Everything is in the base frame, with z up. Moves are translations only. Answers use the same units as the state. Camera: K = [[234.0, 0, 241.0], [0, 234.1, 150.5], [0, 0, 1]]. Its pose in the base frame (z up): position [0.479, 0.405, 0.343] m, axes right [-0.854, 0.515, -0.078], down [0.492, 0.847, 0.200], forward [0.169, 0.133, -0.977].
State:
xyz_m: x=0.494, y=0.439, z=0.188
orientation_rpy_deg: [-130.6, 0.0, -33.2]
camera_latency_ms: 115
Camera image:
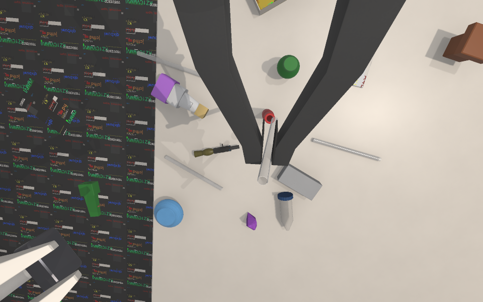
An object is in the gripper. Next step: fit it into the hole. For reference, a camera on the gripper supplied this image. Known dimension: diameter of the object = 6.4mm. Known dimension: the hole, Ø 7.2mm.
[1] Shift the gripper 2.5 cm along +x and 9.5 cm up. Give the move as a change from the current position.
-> x=0.025, y=0.000, z=0.095
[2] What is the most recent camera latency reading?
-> 115 ms
